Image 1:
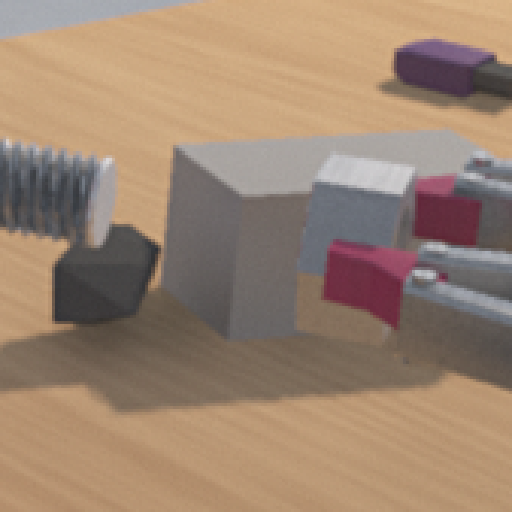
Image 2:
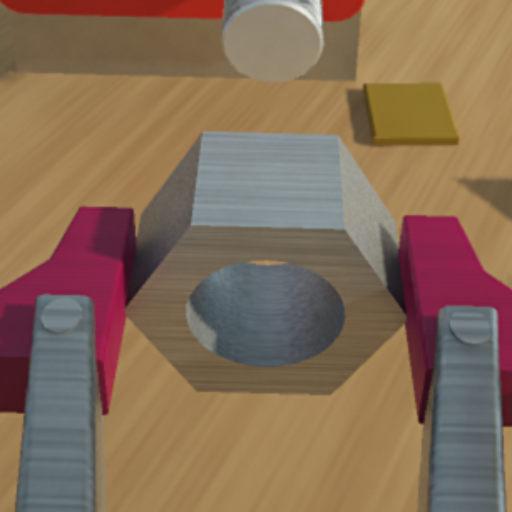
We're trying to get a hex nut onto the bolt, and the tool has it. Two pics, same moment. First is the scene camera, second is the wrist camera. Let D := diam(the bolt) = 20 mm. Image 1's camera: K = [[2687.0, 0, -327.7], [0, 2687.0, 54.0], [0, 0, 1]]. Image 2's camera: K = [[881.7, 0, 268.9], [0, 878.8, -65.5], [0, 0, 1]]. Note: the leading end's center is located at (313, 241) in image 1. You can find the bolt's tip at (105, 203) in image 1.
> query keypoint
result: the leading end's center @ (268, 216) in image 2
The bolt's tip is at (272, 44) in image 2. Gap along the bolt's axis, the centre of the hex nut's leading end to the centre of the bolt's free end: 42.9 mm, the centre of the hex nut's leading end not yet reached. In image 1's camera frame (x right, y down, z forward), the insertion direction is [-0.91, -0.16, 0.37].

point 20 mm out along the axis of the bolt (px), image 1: (200, 221)
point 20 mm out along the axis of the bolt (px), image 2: (270, 113)
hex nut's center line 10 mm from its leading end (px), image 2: (266, 271)
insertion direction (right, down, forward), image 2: [0.02, -0.48, 0.88]
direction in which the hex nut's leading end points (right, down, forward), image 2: [0.02, -0.48, 0.88]
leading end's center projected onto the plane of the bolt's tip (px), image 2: (272, 43)
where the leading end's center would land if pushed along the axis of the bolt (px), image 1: (105, 203)
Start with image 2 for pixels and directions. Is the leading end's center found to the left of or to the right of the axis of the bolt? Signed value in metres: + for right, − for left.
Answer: 0.0000
